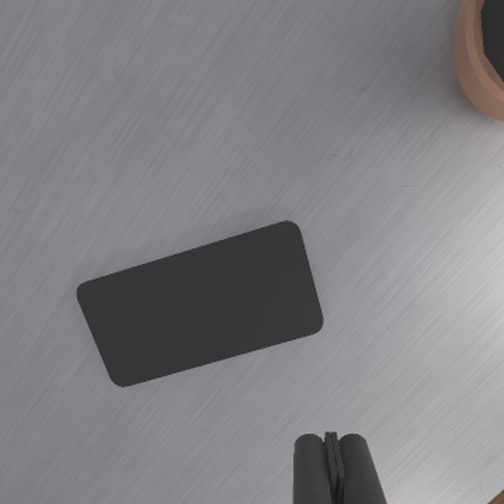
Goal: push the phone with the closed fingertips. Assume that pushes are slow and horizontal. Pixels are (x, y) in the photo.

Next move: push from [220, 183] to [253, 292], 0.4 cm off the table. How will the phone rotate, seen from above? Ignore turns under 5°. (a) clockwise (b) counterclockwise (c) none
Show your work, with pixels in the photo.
In the photo, it goes mostly down.
The center of mass is at [202, 308].
The push's line passes right of the center of mass.
Pushing down, right of the center of mass, turns it clockwise.
Answer: a
